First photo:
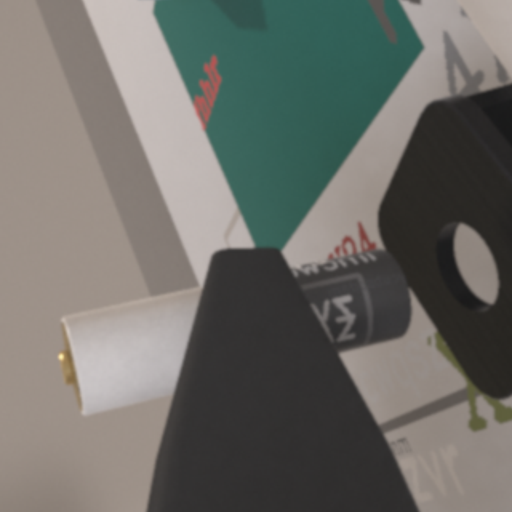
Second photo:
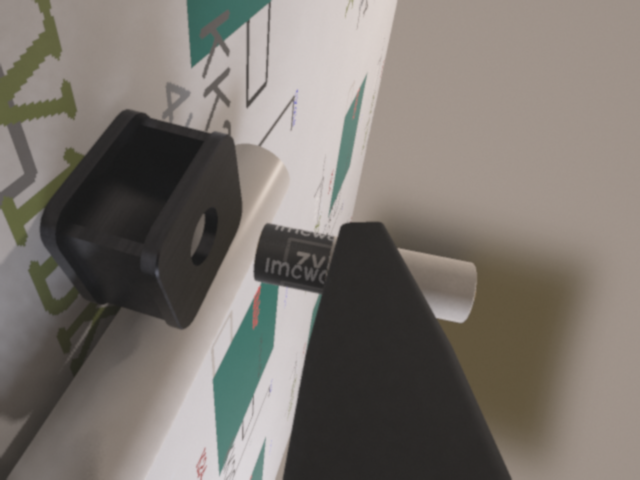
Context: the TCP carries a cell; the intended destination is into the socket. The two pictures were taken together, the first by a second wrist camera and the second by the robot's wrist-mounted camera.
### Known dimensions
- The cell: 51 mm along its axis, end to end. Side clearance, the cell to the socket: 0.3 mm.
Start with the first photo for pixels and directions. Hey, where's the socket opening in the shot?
(465, 267)
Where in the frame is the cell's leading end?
(388, 293)
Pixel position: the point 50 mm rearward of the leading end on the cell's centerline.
(71, 366)
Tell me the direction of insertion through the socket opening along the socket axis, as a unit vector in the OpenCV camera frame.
[0.92, -0.30, 0.24]
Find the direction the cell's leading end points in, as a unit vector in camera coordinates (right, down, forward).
[0.96, -0.20, 0.21]
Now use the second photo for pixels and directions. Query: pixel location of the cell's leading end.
(260, 251)
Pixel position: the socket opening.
(205, 236)
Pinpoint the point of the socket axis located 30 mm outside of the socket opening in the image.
(323, 270)
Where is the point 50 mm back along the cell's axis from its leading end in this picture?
(467, 292)
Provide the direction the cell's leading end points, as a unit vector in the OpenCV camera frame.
[-0.98, -0.19, 0.05]
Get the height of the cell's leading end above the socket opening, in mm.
14.2 mm
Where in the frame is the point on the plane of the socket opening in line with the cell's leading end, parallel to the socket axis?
(205, 236)
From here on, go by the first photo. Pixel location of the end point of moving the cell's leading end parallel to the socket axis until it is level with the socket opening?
(465, 266)
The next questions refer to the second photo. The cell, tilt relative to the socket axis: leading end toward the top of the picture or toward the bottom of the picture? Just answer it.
down
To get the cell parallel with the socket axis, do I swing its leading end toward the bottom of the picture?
no
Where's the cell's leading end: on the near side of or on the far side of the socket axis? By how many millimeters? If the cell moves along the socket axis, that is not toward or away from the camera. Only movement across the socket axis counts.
far side, 0.1 mm
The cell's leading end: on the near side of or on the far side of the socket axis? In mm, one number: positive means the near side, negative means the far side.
-0.1
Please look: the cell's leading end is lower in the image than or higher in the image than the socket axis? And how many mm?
higher, 0.1 mm
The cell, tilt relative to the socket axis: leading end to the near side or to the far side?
near side
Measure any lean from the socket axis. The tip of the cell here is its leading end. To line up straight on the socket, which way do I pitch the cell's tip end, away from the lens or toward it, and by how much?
Away from the lens, 4°
